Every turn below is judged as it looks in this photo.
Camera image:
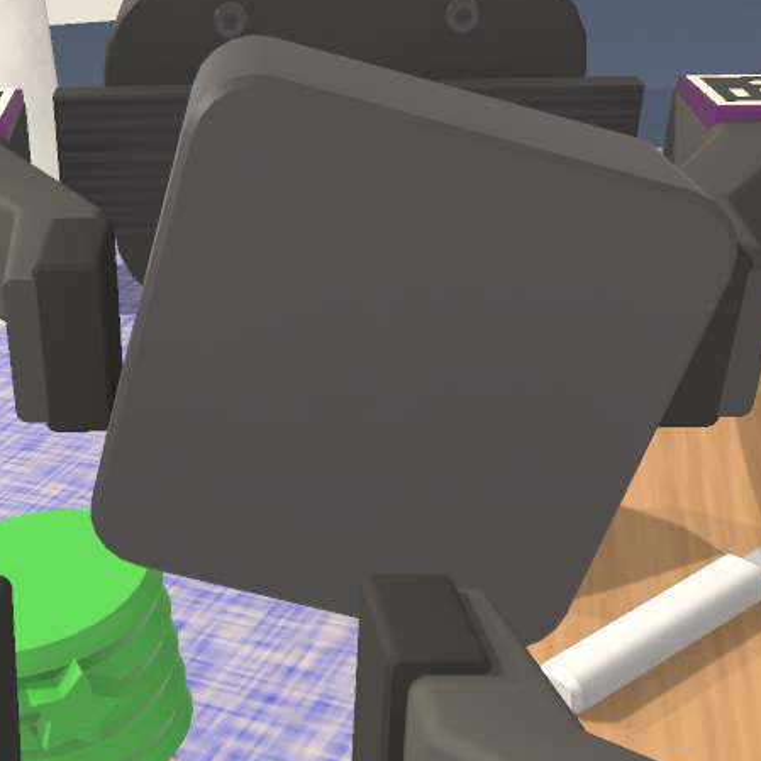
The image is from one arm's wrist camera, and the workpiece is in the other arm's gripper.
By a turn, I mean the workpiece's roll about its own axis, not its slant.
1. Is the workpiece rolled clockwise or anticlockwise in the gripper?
clockwise

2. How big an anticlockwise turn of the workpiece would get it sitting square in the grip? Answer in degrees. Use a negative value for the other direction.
16

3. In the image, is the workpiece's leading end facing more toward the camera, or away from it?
toward
